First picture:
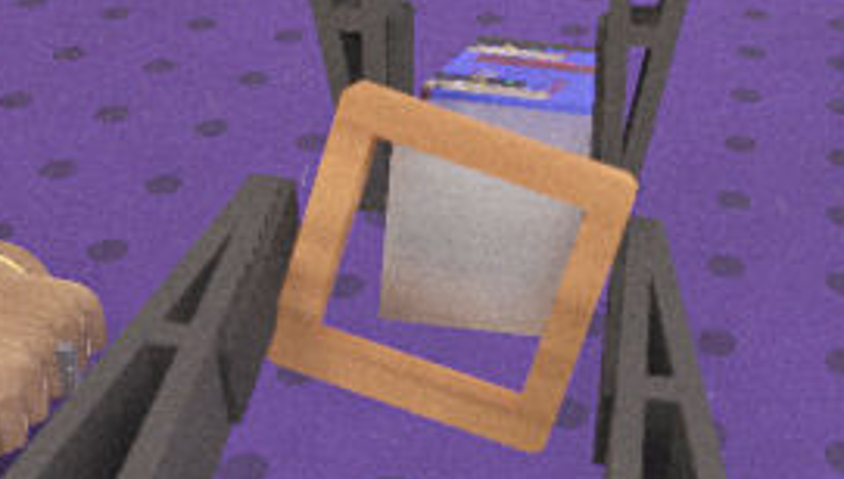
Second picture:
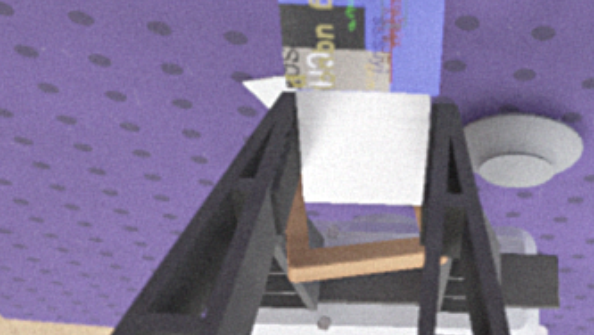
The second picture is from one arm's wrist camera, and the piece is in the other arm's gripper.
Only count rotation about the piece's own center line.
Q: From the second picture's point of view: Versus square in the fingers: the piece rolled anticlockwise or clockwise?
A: anticlockwise
